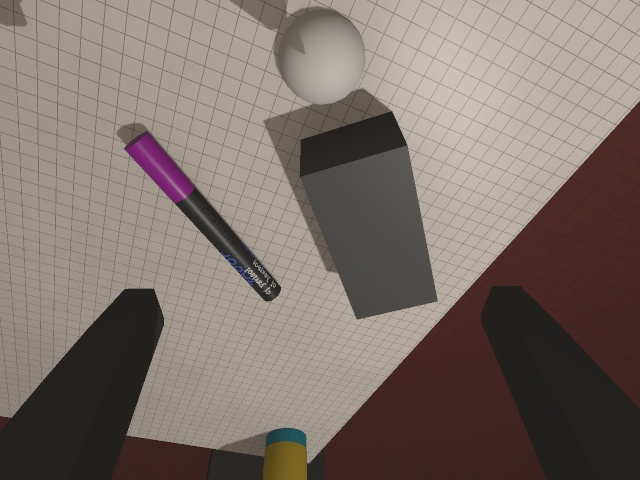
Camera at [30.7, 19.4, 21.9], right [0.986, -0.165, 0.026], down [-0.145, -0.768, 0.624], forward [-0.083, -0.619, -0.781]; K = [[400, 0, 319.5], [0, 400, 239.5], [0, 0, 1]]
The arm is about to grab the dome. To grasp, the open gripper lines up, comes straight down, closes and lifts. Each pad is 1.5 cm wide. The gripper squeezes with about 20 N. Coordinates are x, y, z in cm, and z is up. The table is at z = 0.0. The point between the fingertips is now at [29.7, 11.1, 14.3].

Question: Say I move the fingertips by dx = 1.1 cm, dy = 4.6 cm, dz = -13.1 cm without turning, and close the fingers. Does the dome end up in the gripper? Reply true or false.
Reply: false

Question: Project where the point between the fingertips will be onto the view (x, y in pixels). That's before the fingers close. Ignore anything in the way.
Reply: [322, 19]
